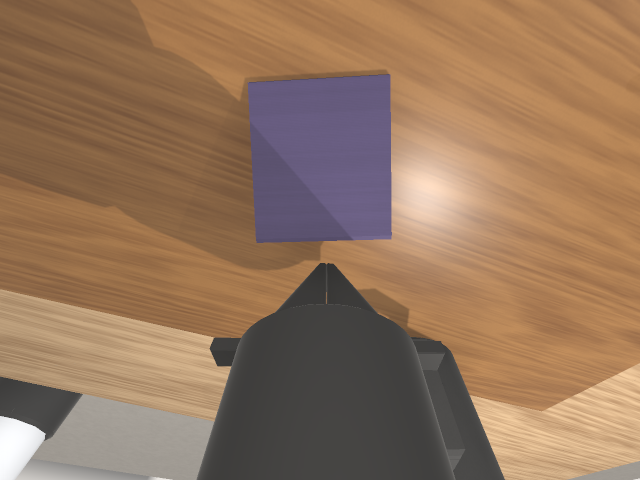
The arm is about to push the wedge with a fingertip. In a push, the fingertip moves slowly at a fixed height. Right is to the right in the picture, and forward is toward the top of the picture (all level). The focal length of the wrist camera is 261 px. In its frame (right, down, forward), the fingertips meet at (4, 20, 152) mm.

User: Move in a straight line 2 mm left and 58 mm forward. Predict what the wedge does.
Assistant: It slides along with almost no turn.

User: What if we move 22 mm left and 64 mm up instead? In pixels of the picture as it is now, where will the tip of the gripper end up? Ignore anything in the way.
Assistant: (269, 387)

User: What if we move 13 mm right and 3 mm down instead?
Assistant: (348, 270)
